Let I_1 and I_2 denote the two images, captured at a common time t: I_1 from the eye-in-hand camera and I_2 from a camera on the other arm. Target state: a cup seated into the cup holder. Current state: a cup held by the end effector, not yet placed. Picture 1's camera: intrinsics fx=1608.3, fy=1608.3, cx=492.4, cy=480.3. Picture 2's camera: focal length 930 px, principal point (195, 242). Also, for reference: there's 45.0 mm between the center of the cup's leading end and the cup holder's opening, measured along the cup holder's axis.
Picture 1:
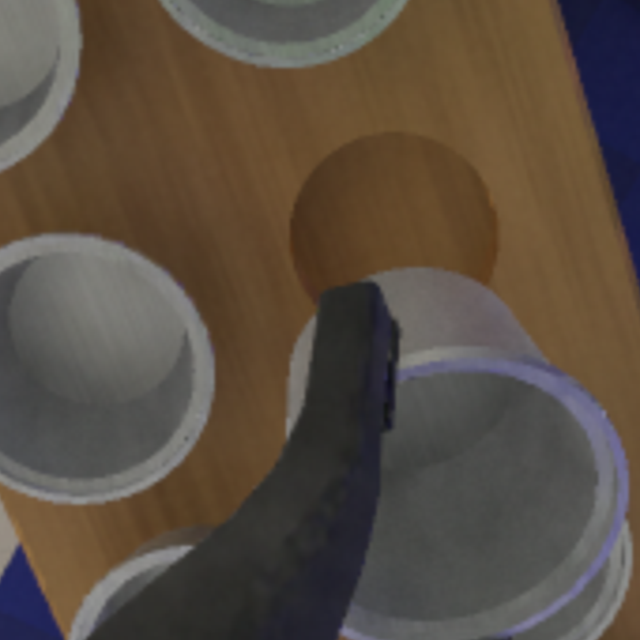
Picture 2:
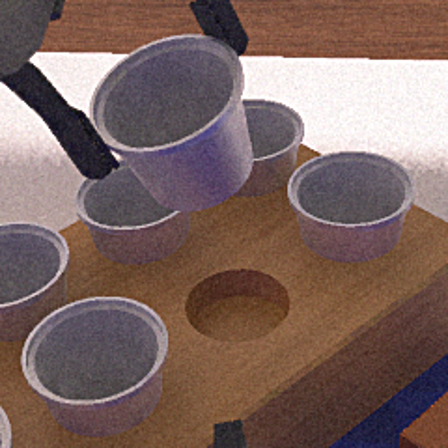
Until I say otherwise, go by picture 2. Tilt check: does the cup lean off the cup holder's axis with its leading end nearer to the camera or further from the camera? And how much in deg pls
11 deg further
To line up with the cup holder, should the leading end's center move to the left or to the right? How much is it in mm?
5.4 mm right
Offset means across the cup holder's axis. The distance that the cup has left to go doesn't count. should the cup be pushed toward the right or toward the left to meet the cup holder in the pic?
toward the right
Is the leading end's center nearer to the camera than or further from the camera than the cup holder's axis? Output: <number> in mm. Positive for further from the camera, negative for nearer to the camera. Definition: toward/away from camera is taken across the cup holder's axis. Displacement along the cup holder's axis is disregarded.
-0.9
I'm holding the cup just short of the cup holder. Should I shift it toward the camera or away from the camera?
I should shift it away from the camera.
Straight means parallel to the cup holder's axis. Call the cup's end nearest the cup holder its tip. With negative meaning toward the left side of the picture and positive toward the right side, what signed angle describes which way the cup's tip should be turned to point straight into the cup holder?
-13°
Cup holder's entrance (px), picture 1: (395, 238)
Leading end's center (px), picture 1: (408, 373)
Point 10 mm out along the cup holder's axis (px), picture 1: (399, 254)
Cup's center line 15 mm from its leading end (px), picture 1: (433, 453)
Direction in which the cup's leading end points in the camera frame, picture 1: [-0.20, -0.58, 0.79]
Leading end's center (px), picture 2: (200, 168)
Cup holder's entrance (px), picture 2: (237, 304)
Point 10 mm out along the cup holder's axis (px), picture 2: (234, 275)
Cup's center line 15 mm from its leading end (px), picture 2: (179, 123)
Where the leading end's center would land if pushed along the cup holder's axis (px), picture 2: (217, 308)
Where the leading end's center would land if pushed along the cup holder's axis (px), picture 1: (389, 279)
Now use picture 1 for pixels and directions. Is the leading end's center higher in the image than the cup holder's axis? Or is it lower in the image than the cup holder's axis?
Lower
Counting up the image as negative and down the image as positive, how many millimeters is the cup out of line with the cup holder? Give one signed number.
+5.4 mm
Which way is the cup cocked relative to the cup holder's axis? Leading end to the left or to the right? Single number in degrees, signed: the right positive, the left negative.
-6
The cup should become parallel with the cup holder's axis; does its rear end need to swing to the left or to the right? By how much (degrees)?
6 deg left
